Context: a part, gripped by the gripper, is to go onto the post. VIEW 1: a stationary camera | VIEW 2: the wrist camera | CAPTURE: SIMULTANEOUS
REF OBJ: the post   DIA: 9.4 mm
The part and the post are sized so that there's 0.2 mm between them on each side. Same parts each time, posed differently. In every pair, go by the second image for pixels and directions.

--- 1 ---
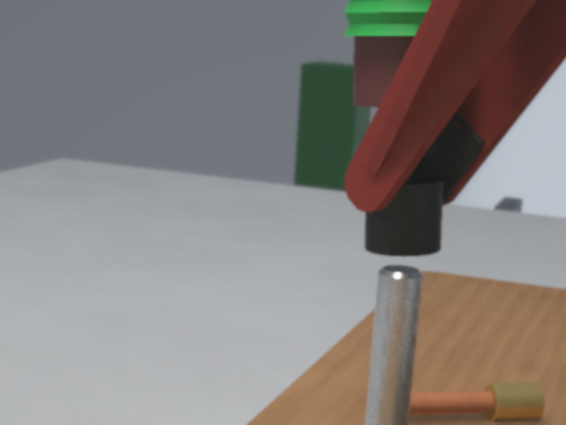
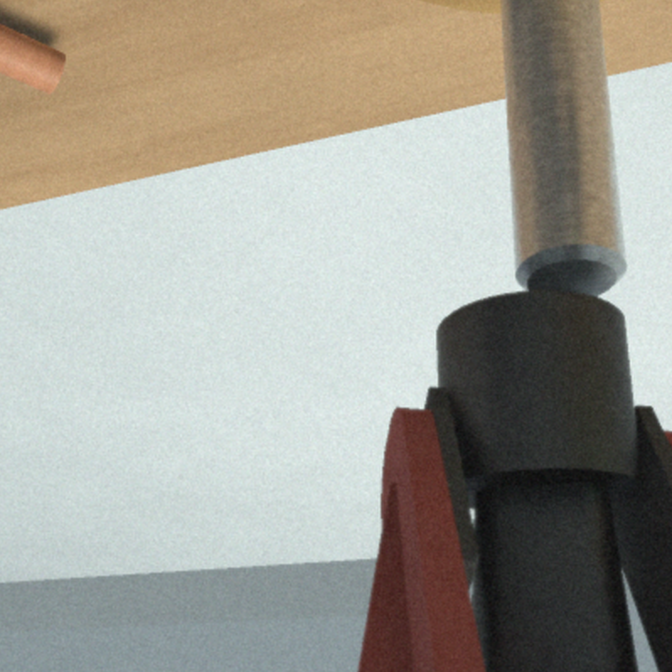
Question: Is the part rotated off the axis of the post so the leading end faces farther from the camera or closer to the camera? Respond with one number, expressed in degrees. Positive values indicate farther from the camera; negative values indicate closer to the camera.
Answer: -4

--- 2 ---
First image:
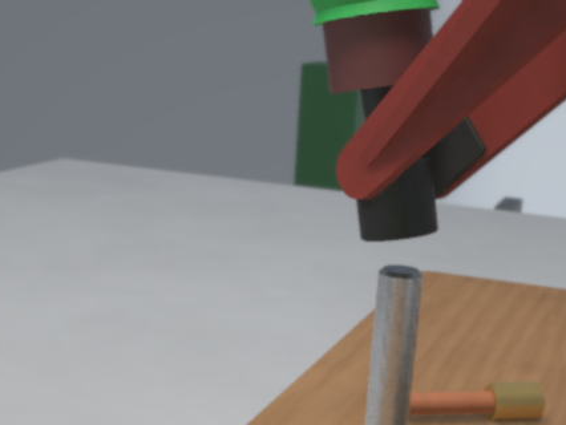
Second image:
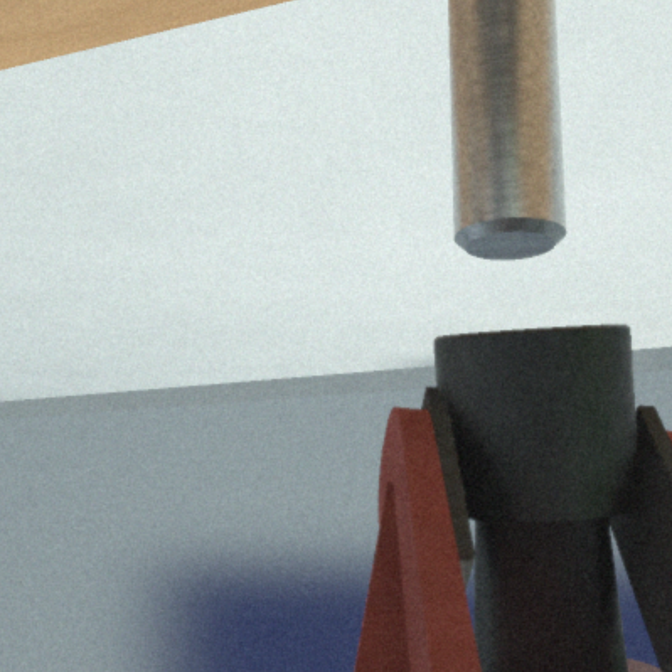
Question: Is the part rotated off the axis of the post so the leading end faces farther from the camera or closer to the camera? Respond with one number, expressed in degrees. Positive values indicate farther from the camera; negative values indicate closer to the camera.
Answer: -12

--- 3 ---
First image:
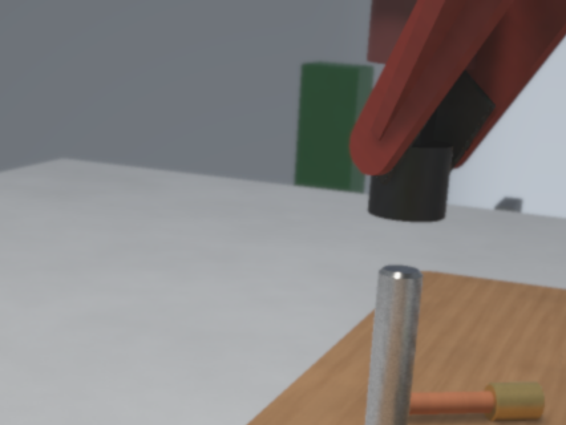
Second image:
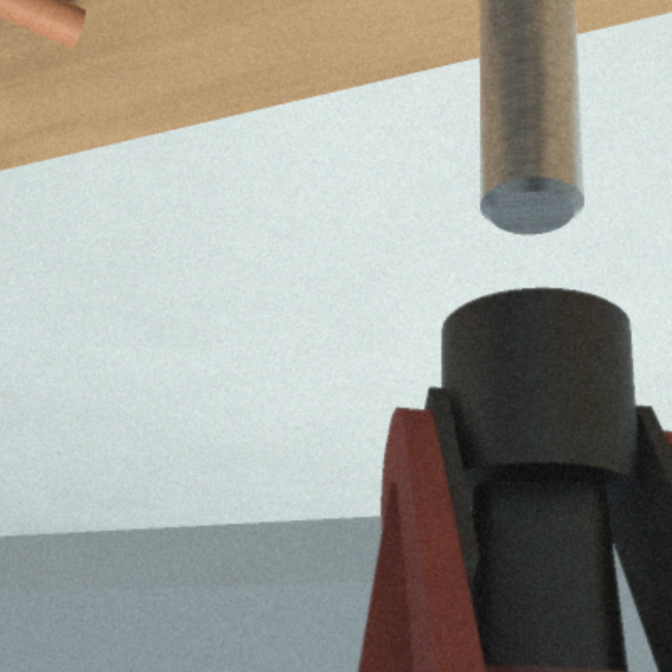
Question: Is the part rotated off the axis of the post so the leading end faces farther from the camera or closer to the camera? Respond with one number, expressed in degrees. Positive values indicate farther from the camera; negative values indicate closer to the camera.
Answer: 0

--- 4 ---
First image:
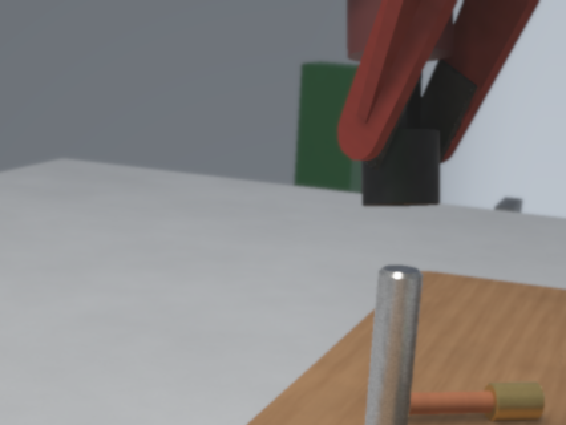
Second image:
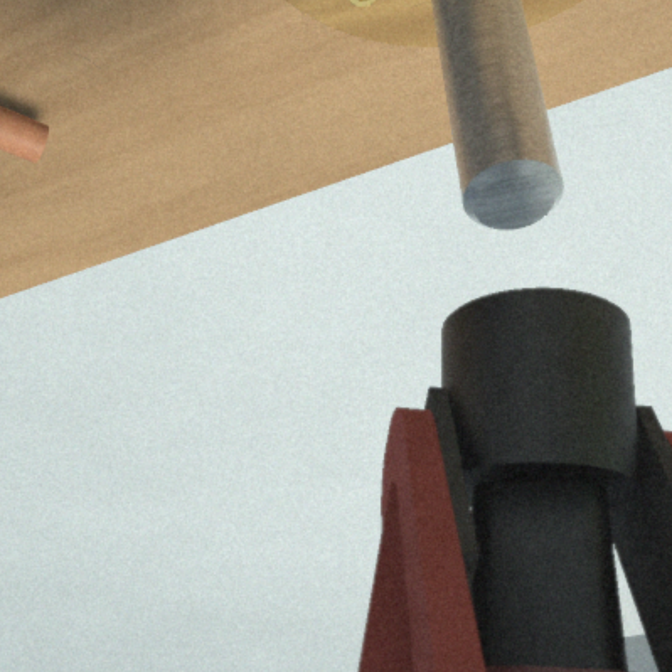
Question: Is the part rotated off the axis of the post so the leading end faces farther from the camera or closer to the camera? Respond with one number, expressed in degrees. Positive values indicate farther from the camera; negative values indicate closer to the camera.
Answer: -9

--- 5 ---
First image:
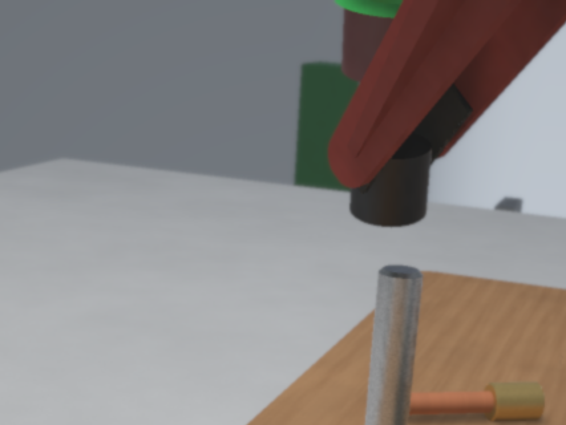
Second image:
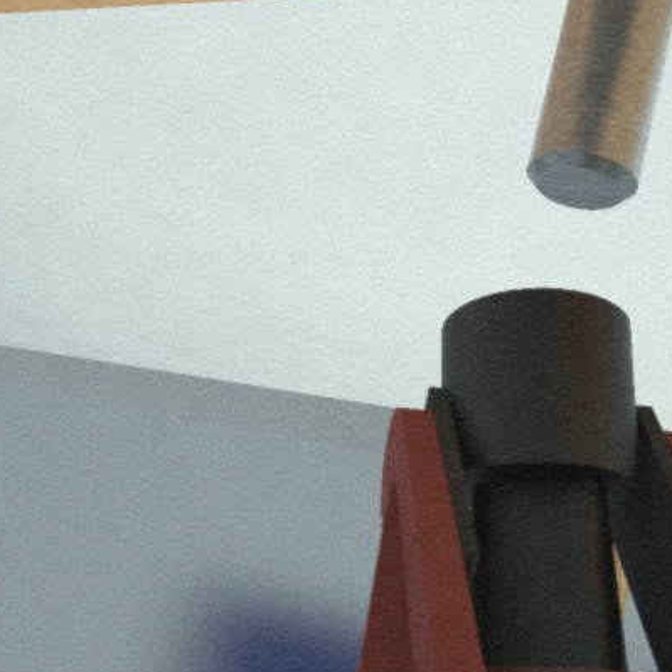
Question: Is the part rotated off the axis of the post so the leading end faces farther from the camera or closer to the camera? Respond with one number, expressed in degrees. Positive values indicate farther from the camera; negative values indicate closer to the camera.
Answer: 6
